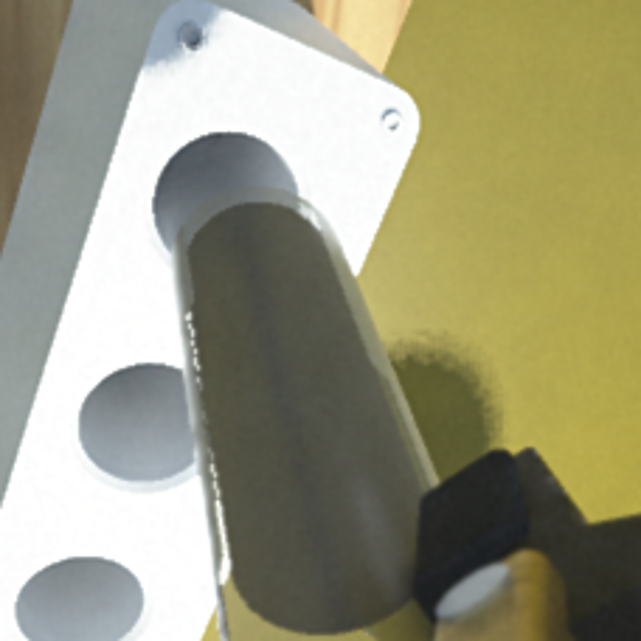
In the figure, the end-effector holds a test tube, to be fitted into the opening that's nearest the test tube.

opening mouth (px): (230,211)
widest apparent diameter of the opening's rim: 150 px
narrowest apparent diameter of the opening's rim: 146 px
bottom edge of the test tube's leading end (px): (267,340)
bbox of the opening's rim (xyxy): [154, 133, 303, 282]
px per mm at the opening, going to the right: 5.8
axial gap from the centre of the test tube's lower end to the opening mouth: 38.4 mm
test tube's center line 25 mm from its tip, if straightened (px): (311,348)

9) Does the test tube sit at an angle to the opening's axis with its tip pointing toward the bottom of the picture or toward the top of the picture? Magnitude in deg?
0 degrees

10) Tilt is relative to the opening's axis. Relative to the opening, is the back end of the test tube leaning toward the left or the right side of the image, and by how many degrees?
Toward the left side, 9 degrees

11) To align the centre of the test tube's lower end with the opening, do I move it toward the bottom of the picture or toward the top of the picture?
down
